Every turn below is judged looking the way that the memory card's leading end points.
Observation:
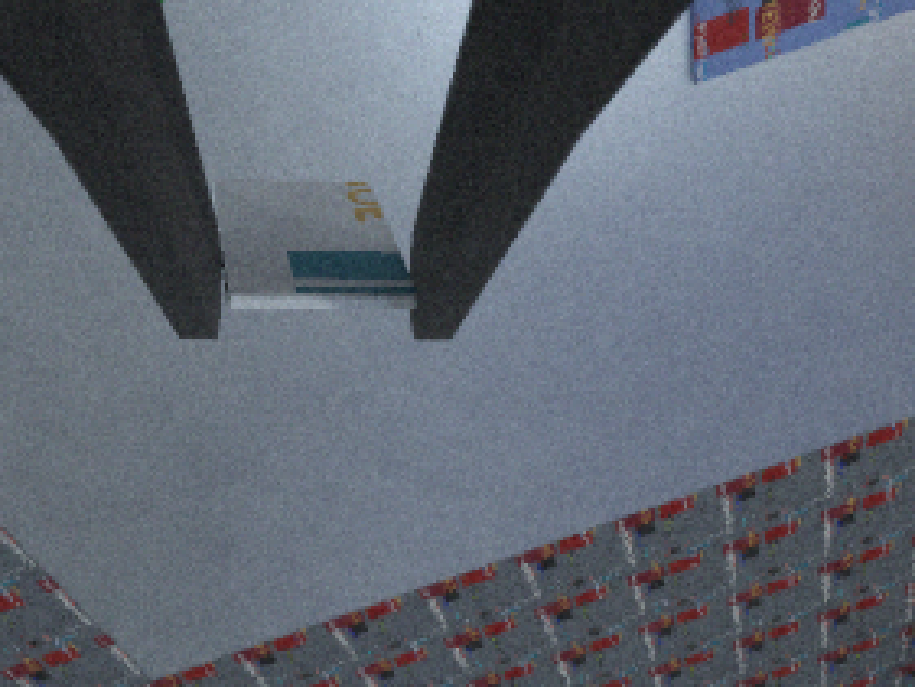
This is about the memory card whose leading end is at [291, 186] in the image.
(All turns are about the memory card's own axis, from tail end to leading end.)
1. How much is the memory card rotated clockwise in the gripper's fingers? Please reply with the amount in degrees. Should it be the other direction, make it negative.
6
